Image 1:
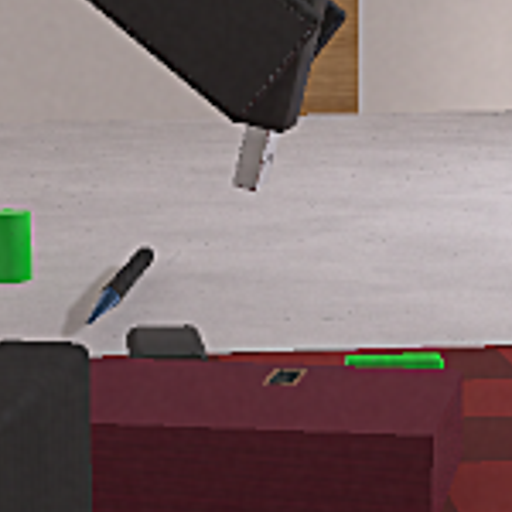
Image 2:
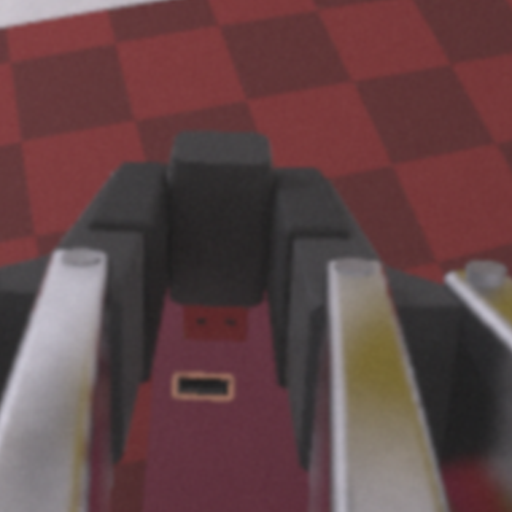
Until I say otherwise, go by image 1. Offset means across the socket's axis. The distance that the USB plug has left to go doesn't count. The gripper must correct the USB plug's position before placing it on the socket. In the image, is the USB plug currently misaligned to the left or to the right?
To the left
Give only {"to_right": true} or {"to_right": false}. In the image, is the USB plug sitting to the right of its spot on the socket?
{"to_right": false}
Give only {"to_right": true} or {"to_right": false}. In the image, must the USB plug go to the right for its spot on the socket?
{"to_right": true}
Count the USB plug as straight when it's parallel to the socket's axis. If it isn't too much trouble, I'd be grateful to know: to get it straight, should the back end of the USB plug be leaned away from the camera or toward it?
Away
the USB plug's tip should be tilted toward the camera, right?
yes
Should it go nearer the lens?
No
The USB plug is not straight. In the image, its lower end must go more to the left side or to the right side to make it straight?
right
